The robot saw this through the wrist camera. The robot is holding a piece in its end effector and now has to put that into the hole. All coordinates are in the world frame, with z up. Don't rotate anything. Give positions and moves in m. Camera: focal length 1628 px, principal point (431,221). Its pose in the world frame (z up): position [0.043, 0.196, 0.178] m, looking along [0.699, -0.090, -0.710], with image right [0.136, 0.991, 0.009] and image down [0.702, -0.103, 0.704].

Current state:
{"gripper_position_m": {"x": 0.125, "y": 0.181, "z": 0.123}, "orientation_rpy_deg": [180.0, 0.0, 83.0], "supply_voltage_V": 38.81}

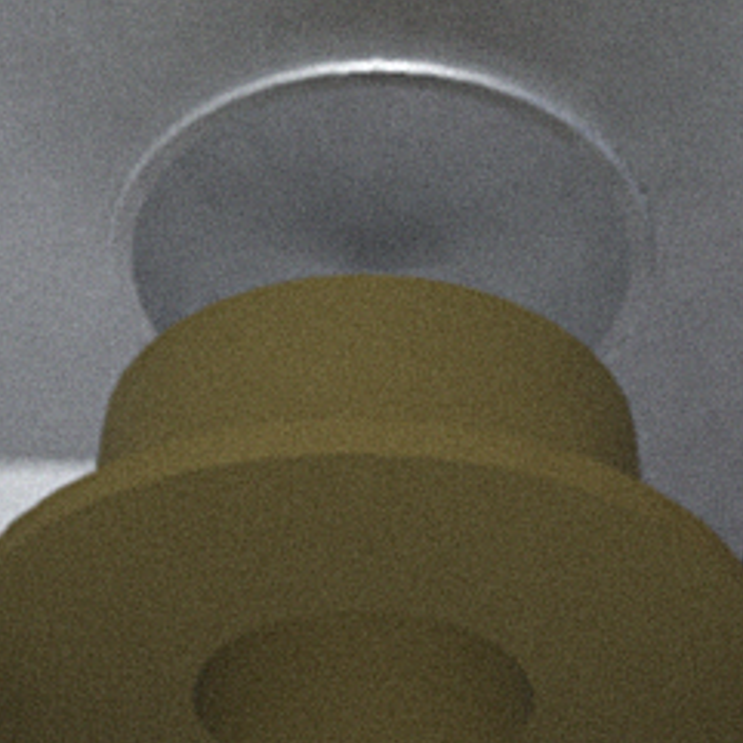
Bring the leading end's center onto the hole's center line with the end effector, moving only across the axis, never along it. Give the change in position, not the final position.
{"x": 0.000, "y": 0.001, "z": 0.000}
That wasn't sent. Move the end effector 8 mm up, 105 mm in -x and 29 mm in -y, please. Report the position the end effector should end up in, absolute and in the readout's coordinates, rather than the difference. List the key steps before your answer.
Now at {"x": 0.125, "y": 0.181, "z": 0.123}
Move by {"x": -0.105, "y": -0.029, "z": 0.008}
x: 0.125 - 0.105 = 0.020
y: 0.181 - 0.029 = 0.152
z: 0.123 + 0.008 = 0.131
=> {"x": 0.020, "y": 0.152, "z": 0.131}
